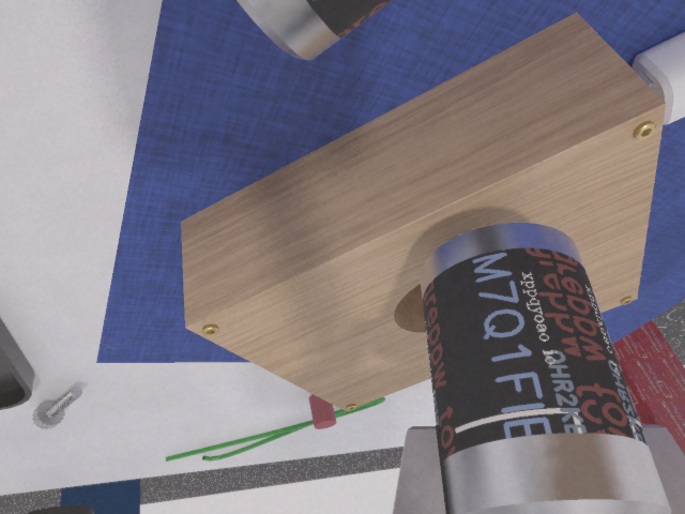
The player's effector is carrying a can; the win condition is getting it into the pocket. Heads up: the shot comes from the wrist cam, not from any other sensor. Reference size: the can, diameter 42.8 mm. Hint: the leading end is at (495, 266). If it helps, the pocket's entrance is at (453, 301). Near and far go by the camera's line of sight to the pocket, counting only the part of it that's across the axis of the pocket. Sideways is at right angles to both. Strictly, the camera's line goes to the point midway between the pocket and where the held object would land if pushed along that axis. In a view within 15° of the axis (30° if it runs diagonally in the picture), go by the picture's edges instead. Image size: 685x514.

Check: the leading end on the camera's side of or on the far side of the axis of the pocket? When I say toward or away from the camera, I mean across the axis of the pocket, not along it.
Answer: camera's side
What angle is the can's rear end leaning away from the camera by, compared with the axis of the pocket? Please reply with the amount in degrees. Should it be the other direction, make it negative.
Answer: -5
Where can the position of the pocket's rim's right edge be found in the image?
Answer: (512, 277)
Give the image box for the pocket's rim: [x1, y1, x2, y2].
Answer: [394, 264, 513, 332]
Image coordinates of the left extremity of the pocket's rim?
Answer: (397, 324)
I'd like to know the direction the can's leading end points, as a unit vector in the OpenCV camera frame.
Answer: [0.00, -0.81, 0.59]
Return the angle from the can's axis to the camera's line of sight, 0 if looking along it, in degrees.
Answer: 57
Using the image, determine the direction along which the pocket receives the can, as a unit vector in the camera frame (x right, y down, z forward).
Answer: [-0.22, -0.79, 0.58]
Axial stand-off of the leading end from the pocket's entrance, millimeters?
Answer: 14.7 mm
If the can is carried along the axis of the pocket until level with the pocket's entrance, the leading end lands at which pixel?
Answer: (475, 227)
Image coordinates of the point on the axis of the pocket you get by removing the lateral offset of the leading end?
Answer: (468, 336)
